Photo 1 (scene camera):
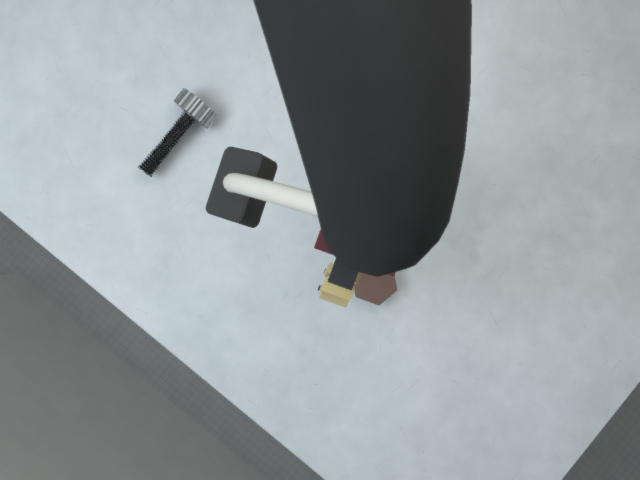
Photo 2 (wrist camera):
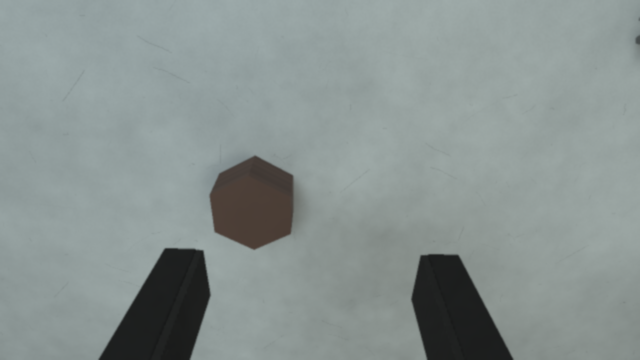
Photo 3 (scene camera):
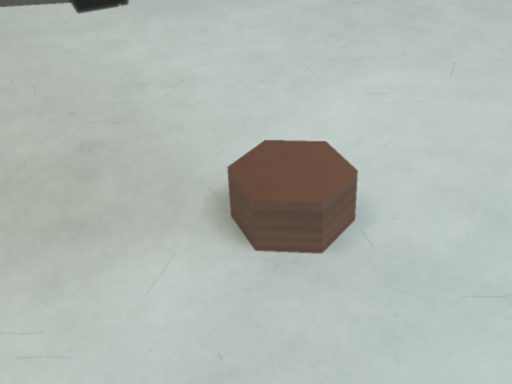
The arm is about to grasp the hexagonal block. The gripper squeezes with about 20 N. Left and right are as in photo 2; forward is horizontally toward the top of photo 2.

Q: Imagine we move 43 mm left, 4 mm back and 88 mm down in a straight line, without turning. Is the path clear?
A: Yes.
